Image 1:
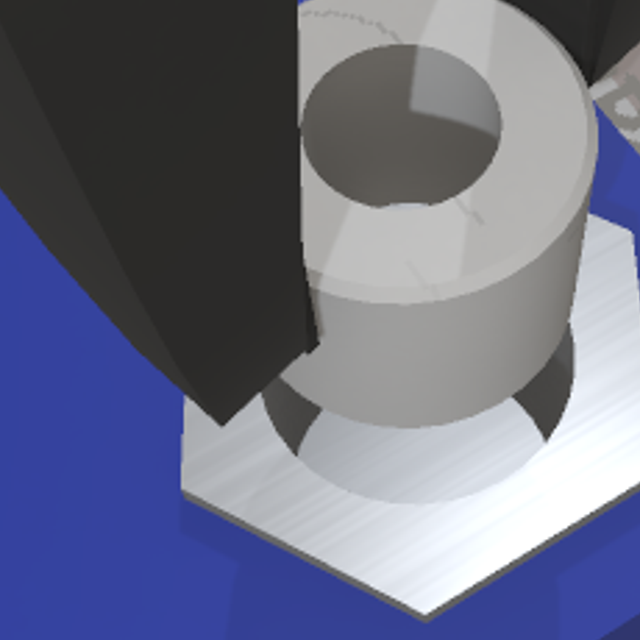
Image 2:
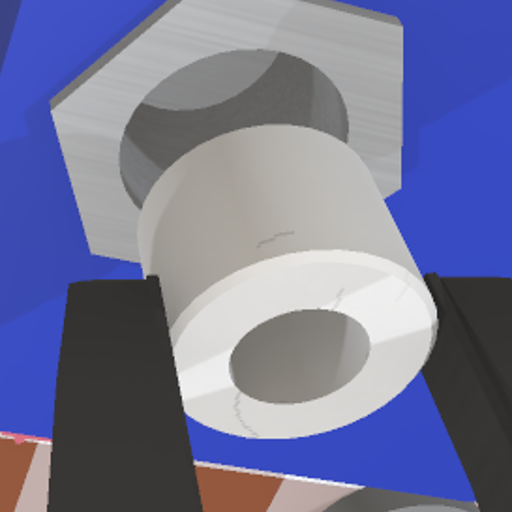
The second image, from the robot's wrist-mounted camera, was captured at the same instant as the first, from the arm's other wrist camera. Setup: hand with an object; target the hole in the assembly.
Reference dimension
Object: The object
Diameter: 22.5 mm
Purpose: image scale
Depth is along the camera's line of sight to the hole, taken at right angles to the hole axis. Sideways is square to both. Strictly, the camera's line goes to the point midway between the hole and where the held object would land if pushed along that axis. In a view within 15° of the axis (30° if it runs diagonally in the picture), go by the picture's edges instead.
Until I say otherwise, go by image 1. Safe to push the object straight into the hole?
Yes. It's lined up and straight, so slide it straight in.
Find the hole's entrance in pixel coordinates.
(415, 354)
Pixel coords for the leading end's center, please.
(408, 275)
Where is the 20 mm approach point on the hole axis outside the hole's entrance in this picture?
(408, 211)
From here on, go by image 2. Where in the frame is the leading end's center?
(254, 224)
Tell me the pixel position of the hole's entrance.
(232, 151)
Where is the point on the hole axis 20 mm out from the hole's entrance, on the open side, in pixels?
(274, 281)
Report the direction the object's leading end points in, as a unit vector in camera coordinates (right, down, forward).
[-0.02, -0.68, 0.73]
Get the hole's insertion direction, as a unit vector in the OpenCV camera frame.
[-0.02, -0.68, 0.73]
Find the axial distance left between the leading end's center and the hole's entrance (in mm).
11.6
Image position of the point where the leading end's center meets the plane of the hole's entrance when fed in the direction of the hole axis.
(232, 153)
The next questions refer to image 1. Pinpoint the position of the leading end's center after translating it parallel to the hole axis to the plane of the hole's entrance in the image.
(413, 351)
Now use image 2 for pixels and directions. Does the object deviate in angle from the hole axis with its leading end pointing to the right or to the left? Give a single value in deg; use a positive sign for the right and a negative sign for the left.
0
